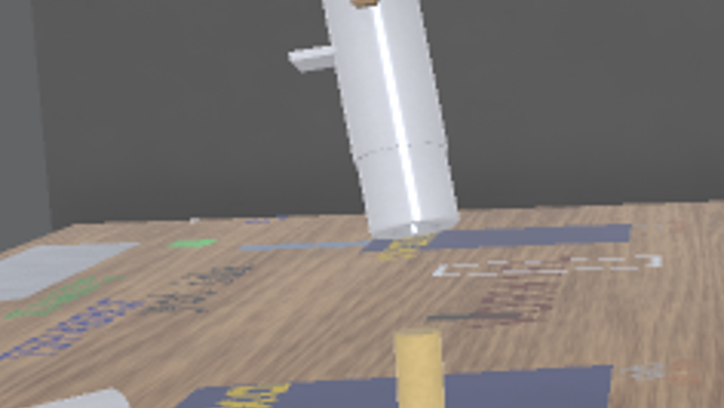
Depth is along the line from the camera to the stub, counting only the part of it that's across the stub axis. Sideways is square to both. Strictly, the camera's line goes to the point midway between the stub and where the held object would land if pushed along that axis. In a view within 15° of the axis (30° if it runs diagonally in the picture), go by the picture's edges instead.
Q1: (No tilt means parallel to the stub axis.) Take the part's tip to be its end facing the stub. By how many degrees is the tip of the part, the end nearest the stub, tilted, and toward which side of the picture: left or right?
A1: 7° to the right

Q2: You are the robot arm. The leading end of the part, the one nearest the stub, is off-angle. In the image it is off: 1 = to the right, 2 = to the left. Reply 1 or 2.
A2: 1

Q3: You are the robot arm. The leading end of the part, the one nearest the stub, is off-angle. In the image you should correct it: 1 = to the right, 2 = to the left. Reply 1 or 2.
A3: 2

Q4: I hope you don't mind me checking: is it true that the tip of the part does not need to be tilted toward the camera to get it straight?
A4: Yes

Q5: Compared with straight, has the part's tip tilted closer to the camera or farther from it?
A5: Closer to the camera.

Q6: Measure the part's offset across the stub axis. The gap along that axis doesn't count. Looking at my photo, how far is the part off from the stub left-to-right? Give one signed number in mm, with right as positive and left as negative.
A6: +0.7 mm

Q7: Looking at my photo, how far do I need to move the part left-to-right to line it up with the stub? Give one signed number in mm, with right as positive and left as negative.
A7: -0.7 mm

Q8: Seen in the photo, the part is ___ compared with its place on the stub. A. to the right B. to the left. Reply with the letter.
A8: A
